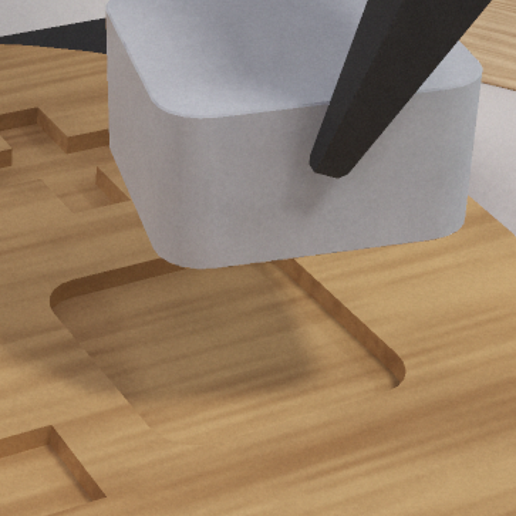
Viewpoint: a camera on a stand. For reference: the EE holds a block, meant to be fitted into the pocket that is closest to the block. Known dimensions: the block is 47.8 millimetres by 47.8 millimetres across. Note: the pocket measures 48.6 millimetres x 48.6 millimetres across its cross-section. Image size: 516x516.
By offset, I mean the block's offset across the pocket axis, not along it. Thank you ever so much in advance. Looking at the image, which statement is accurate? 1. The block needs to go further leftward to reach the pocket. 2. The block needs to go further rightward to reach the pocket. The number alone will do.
1

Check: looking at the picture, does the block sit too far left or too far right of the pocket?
Too far right

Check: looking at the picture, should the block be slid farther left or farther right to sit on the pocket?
Farther left

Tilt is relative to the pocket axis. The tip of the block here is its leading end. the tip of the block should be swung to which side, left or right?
left

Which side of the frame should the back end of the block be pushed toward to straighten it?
Right

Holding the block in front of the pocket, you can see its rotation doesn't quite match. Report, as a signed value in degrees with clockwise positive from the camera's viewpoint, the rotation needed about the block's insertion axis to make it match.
-17.4 degrees
